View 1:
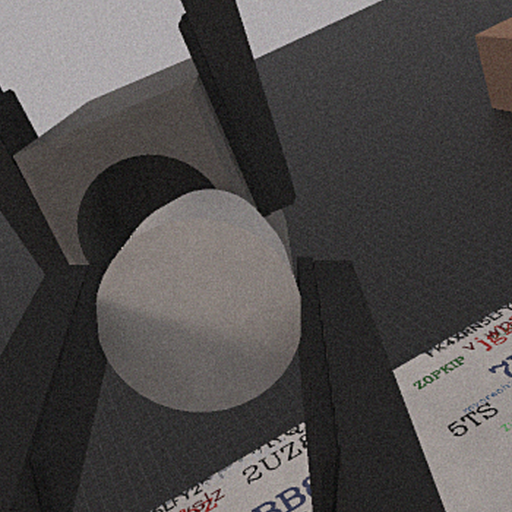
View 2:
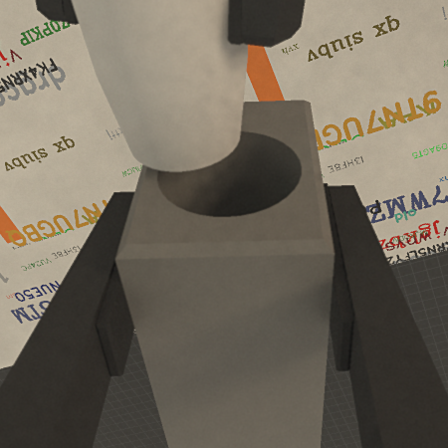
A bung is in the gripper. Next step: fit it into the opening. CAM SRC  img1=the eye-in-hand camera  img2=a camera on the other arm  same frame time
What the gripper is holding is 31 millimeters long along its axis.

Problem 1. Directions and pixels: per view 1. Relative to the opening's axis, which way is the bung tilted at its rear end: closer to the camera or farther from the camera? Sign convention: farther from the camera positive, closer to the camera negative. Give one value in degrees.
-2

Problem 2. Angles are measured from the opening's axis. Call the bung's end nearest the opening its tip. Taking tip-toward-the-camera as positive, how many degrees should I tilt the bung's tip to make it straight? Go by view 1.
2 degrees

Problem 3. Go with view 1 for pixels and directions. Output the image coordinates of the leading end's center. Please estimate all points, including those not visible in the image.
[210, 248]

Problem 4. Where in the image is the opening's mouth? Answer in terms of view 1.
[153, 229]

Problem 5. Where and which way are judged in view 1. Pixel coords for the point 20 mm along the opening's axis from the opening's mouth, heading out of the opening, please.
[137, 271]

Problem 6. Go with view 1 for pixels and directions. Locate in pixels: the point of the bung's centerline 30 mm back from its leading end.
[199, 316]

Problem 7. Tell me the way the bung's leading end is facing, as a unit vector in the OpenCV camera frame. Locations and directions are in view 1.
[-0.01, -0.29, 0.96]

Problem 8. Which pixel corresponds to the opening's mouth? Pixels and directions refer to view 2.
[229, 169]

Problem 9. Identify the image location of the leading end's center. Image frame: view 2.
[185, 137]

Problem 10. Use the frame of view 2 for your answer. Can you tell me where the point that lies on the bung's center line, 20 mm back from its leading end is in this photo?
[167, 31]

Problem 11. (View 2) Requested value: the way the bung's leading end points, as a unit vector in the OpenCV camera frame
[0.05, 0.77, 0.64]

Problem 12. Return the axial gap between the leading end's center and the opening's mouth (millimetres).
3.3 mm

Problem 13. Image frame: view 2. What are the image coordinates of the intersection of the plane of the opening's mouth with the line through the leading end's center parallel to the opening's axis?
[187, 152]

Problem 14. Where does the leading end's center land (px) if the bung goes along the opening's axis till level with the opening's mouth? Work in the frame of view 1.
[211, 242]

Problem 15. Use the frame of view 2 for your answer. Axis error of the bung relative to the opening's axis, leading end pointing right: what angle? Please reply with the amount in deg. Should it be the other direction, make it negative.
1

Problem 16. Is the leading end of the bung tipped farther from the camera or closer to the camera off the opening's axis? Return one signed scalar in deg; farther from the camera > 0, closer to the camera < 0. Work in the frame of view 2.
2

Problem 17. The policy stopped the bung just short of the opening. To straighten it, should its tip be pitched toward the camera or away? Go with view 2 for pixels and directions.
Its tip should be pitched toward the camera.
